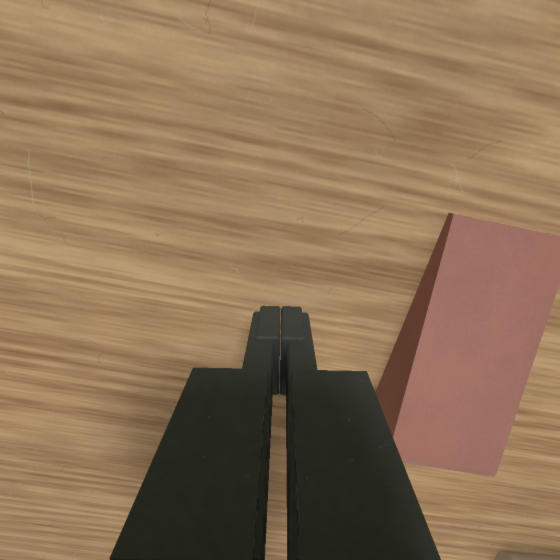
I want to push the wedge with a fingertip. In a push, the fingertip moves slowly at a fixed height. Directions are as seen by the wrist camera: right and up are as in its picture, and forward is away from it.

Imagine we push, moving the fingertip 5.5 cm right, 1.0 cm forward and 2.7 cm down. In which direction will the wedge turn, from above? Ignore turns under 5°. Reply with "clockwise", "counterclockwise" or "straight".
counterclockwise

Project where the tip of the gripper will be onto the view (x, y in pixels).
[425, 399]

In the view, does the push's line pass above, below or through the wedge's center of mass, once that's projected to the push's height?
Below it
